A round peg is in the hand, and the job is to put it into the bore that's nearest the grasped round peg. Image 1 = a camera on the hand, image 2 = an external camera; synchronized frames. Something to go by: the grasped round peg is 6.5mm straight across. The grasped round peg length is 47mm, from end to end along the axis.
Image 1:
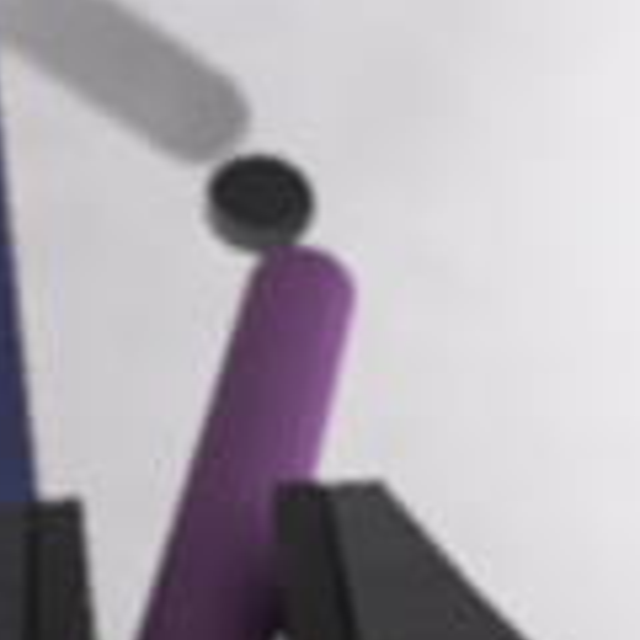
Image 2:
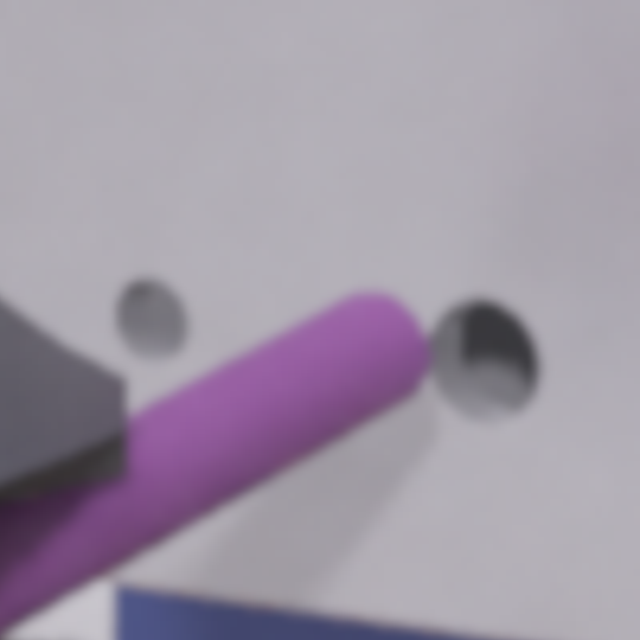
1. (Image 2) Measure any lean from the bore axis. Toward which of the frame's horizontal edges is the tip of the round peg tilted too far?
Toward the top edge
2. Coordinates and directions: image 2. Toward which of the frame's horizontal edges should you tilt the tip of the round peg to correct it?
Toward the bottom edge
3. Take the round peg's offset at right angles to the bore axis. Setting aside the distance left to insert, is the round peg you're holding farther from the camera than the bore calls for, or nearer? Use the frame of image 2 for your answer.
Nearer
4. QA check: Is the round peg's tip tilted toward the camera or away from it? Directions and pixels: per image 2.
The tip is tilted 2° toward the camera.
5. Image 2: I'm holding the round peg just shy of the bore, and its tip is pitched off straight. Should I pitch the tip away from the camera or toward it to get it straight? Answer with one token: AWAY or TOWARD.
AWAY
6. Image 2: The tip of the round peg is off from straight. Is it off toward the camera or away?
toward
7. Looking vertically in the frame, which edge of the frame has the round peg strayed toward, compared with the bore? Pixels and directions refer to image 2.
The top edge
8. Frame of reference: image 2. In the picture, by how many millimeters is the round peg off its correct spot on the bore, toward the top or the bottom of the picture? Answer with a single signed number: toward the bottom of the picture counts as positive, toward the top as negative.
-3 mm
